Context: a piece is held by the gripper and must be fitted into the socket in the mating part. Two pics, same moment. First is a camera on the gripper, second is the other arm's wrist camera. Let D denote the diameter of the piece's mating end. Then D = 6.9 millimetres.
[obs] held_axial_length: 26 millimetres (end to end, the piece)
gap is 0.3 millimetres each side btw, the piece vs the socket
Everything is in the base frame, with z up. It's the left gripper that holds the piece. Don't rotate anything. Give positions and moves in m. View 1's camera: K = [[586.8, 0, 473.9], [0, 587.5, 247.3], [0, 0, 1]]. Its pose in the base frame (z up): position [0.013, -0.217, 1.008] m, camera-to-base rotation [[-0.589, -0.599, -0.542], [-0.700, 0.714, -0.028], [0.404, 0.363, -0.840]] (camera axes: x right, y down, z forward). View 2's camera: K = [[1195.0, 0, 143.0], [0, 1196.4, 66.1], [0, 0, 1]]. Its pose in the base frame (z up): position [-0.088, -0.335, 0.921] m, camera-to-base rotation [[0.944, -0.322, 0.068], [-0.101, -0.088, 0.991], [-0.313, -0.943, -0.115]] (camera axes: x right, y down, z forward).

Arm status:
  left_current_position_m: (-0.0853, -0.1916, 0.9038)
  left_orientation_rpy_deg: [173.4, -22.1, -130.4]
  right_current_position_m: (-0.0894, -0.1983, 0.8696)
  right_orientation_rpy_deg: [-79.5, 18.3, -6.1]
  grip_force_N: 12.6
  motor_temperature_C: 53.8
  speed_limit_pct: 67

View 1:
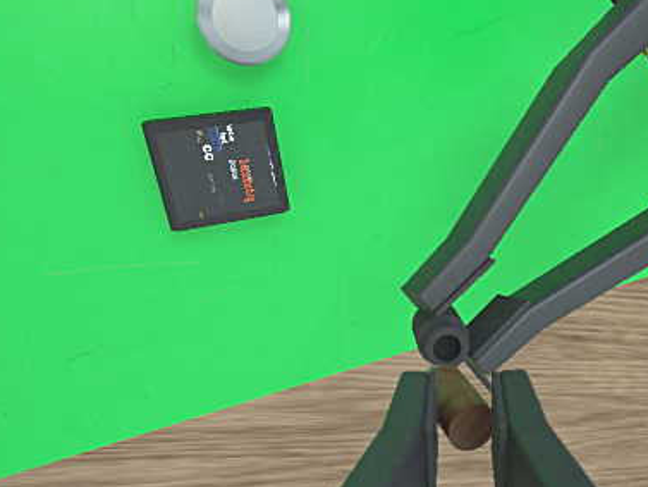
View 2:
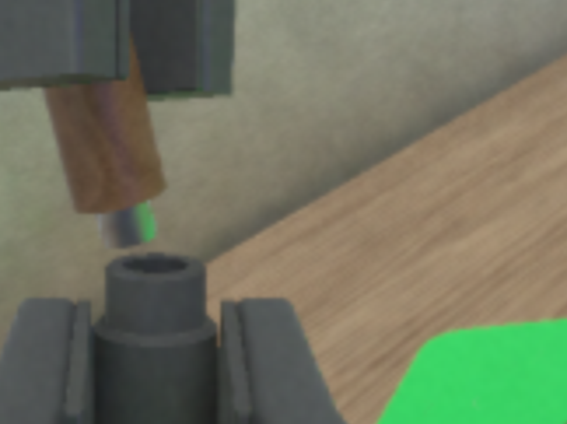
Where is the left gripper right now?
(-0.0853, -0.1916, 0.9038)
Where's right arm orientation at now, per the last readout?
[-79.5, 18.3, -6.1]
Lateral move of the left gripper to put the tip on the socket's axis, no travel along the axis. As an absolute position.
(-0.0831, -0.1991, 0.9031)
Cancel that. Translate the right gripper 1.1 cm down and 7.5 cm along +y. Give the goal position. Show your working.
Now at (-0.0894, -0.1983, 0.8696)
Move by (0.0000, 0.0750, -0.0110)
x: -0.0894 + 0.0000 = -0.0894
y: -0.1983 + 0.0750 = -0.1233
z: 0.8696 - 0.0110 = 0.8586
So: (-0.0894, -0.1233, 0.8586)
